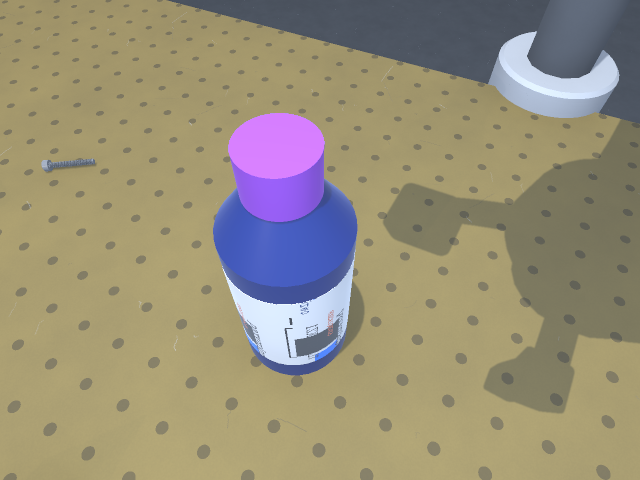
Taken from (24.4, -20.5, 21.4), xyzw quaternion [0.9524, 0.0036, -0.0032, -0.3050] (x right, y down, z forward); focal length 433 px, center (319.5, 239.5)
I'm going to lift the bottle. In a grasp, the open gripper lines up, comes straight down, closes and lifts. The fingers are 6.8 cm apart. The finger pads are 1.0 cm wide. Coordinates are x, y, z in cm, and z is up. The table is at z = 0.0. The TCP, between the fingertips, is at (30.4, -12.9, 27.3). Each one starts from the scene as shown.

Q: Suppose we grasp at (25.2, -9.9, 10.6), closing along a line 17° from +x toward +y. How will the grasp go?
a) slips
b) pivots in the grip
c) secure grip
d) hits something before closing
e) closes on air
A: d

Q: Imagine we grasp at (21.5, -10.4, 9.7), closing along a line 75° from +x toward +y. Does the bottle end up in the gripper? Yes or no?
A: No

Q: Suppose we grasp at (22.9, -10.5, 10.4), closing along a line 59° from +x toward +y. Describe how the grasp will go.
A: It's held firmly, and lifts cleanly.

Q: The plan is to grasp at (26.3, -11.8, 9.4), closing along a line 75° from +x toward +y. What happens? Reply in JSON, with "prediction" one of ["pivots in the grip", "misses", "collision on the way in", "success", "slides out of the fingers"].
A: {"prediction": "misses"}
